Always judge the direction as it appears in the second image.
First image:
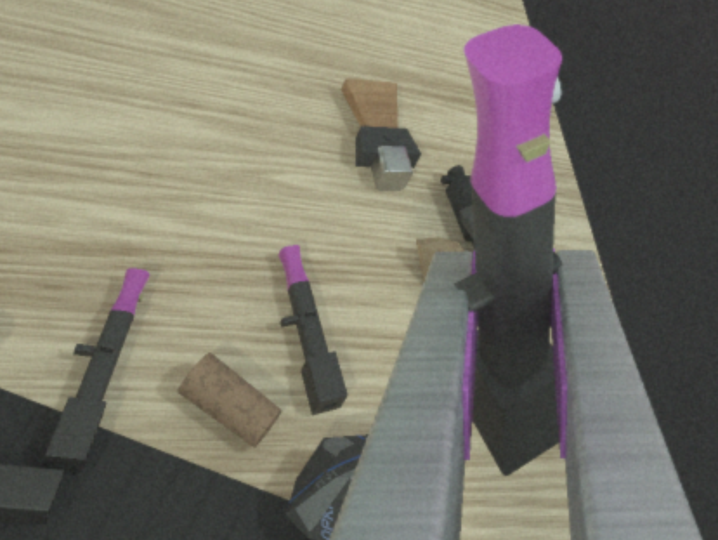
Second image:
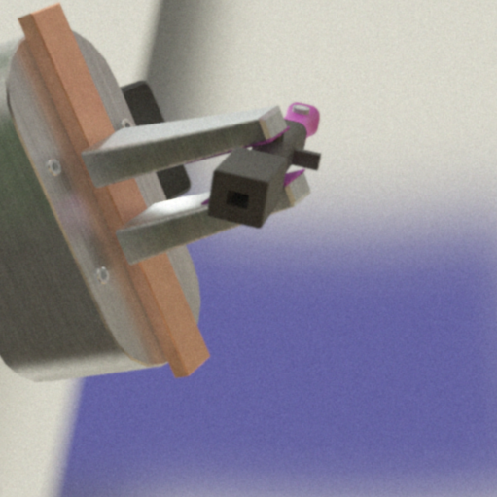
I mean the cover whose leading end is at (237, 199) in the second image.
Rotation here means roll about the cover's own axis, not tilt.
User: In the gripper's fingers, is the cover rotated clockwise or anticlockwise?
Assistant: clockwise
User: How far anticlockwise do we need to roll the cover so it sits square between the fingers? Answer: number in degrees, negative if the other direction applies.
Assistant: 31
